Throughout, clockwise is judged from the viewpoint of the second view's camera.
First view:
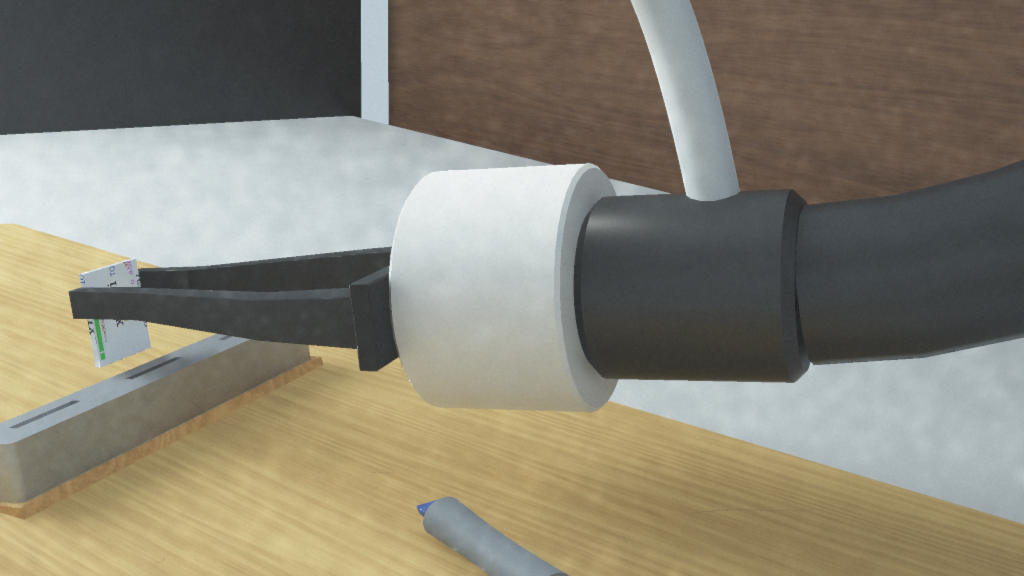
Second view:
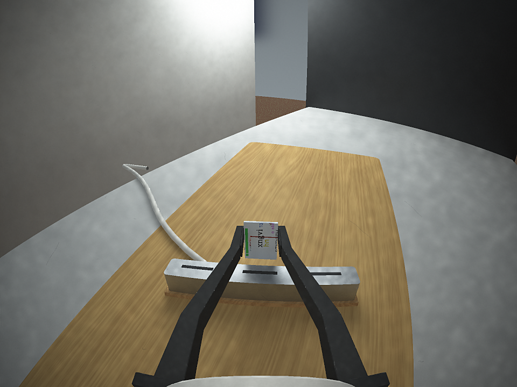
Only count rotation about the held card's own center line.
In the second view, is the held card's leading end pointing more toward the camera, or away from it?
Away
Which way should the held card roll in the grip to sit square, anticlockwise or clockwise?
Anticlockwise
